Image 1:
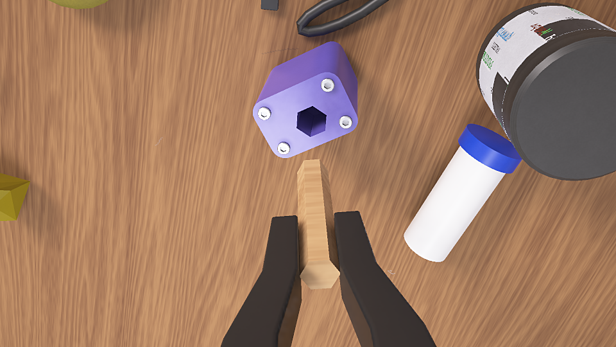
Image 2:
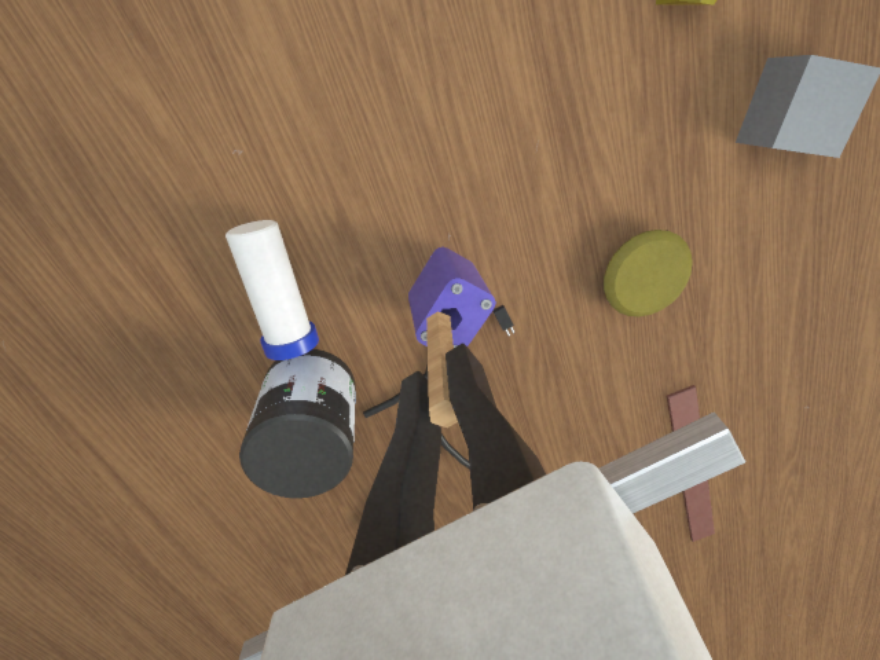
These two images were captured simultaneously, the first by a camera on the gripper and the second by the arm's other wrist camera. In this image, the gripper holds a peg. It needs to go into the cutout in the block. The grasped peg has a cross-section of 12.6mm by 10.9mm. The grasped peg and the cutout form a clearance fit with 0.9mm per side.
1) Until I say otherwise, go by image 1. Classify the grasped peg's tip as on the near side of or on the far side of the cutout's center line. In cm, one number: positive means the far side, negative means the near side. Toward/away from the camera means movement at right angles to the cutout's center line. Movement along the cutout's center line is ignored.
1.21

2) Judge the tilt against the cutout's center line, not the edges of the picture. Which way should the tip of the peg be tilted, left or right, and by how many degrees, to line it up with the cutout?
Right, 6 degrees

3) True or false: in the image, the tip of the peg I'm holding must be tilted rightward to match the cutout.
True

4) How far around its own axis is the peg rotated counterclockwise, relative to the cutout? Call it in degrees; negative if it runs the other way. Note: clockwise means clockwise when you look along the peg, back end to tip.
-23

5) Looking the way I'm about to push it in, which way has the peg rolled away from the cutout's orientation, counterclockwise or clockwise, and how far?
Clockwise, 23°.
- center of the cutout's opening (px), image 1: [311, 121]
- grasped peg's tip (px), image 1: [312, 171]
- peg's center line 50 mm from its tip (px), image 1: [317, 245]
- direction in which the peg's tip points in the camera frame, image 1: [-0.04, -0.49, 0.87]
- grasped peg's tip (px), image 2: [438, 323]
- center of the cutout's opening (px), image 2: [449, 319]
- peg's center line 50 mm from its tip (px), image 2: [443, 387]
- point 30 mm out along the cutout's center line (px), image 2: [459, 347]
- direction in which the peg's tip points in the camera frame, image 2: [-0.04, -0.49, 0.87]
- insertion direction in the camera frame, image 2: [-0.14, -0.46, 0.88]
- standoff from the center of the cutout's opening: 2.25 cm
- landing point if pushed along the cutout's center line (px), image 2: [432, 303]
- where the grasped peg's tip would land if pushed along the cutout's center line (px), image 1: [316, 148]
